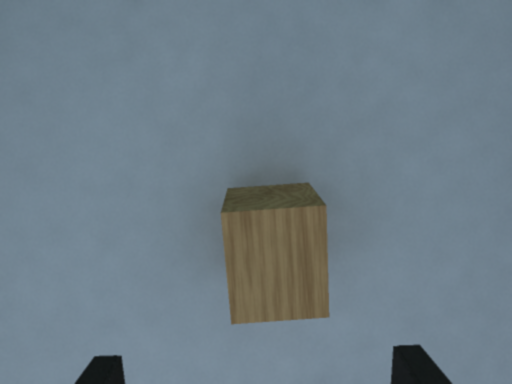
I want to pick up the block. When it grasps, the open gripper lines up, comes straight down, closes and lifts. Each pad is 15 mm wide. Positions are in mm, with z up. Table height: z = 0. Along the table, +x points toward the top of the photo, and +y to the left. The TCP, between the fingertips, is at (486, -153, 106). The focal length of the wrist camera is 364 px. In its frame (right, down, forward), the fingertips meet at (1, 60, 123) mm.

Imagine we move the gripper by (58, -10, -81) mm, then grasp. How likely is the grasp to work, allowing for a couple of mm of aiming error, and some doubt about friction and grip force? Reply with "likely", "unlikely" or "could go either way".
unlikely

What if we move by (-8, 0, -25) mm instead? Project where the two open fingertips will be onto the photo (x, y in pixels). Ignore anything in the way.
(146, 347) and (366, 340)

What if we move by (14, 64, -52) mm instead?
(21, 270) and (215, 264)

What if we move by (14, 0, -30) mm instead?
(146, 293) and (366, 285)

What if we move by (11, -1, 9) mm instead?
(114, 366) and (409, 356)

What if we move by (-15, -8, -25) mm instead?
(167, 361) and (384, 354)
